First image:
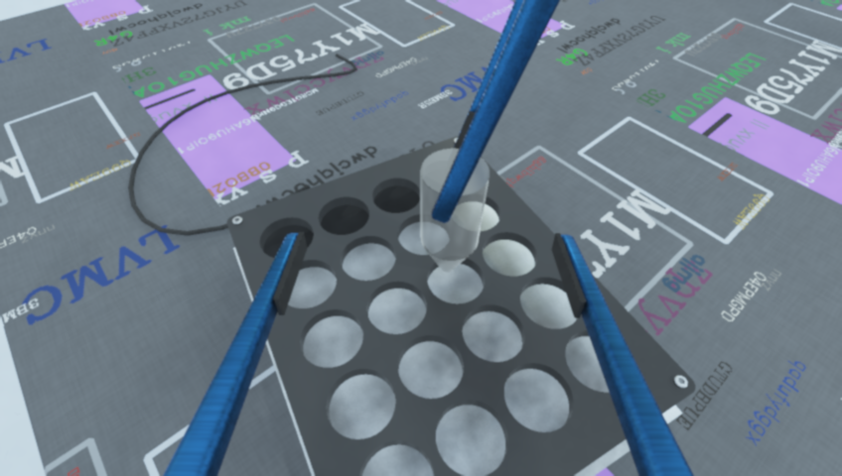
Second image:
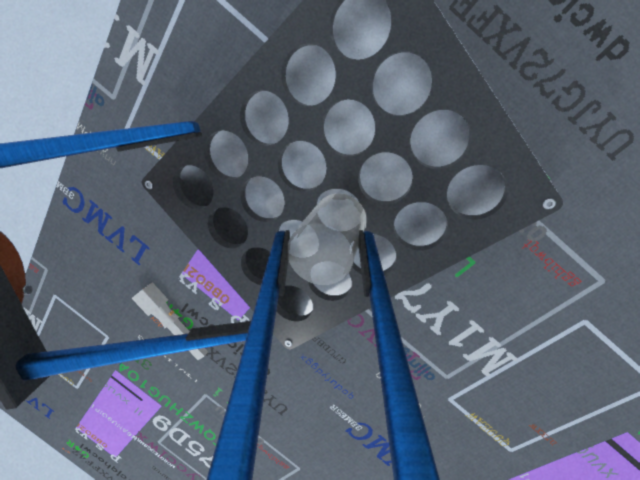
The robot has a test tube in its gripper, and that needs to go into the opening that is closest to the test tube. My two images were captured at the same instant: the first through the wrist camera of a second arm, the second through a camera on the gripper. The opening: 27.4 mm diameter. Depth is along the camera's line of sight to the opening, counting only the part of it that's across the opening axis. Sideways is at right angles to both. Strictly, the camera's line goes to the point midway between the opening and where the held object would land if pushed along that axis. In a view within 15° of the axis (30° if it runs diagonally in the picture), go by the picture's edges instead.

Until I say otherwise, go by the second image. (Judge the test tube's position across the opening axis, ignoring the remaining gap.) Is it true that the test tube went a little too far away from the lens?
No

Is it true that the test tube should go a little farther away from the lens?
Yes

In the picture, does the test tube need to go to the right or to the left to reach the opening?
It needs to go to the left.

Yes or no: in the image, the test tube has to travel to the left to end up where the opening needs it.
Yes

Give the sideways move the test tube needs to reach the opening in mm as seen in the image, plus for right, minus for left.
-2.7 mm
